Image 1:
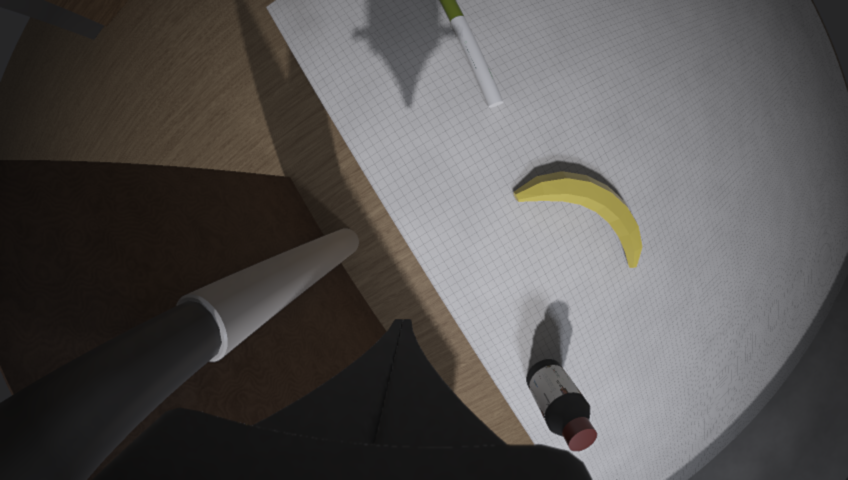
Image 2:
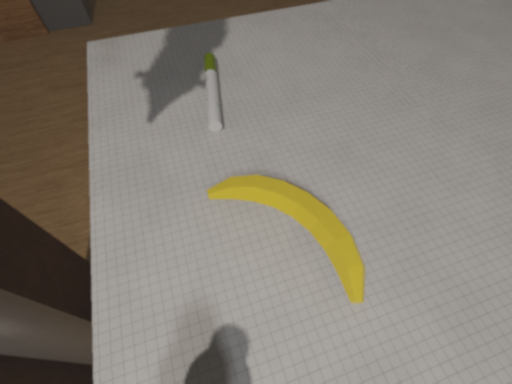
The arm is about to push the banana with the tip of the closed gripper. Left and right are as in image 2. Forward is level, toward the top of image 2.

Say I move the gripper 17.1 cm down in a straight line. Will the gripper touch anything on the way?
No.
